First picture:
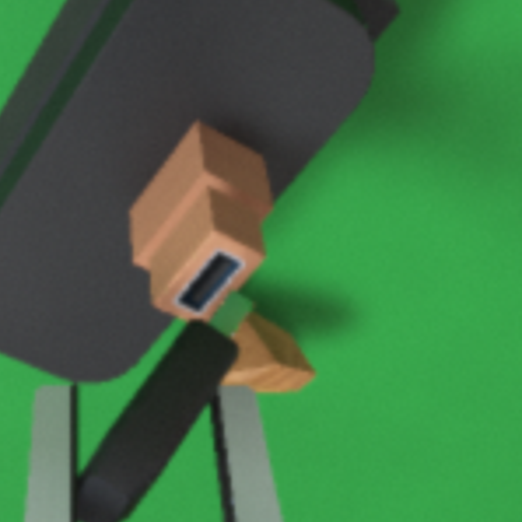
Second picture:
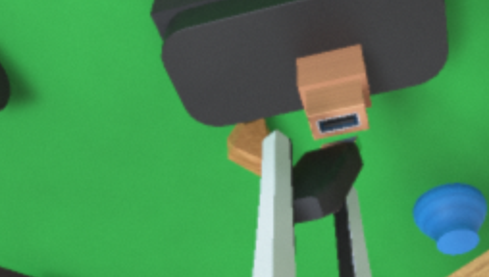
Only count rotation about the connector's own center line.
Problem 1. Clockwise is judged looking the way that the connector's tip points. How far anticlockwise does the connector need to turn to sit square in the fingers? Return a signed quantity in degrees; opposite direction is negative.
20
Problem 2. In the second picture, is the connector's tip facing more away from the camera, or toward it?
Away
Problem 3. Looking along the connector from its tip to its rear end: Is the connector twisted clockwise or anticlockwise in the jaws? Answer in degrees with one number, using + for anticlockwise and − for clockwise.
20
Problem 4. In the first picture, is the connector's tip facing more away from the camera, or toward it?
Away
